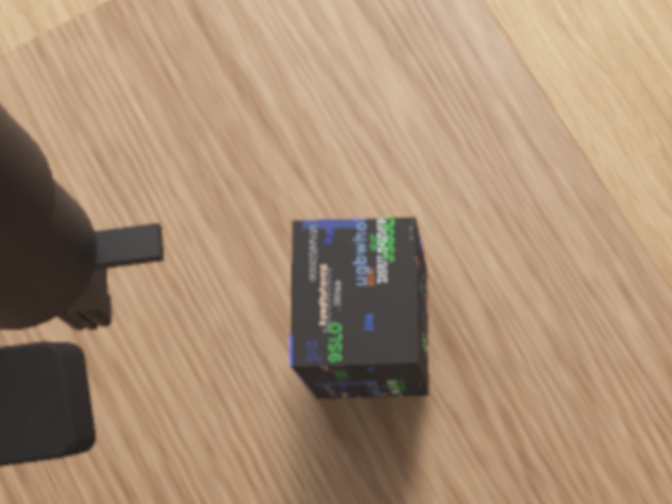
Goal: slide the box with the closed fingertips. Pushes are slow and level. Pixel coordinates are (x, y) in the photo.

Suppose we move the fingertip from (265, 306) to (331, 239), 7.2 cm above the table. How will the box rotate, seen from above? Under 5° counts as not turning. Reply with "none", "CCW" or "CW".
CW
